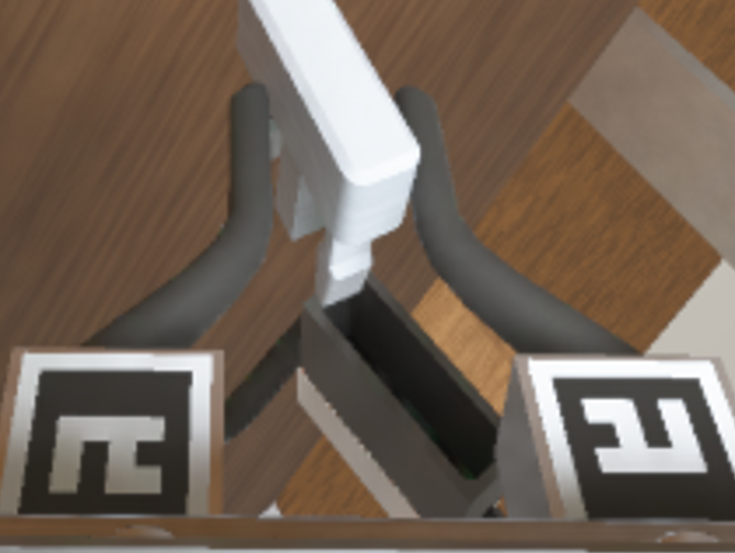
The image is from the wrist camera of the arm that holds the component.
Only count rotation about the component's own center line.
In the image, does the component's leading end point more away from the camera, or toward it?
away

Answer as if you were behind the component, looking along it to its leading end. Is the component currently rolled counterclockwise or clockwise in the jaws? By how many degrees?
23.9° counterclockwise

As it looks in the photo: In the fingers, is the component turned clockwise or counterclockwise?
counterclockwise

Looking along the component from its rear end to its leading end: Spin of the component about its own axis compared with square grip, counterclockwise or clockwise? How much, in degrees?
23.9° counterclockwise

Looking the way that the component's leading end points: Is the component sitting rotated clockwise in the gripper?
no
